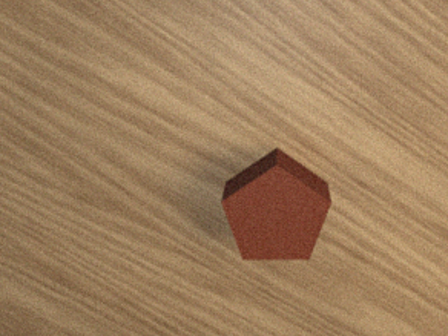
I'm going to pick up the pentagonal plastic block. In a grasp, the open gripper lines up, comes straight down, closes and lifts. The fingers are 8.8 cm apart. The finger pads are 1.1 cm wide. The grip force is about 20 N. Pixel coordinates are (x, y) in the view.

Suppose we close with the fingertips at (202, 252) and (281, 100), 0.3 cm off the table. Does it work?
No
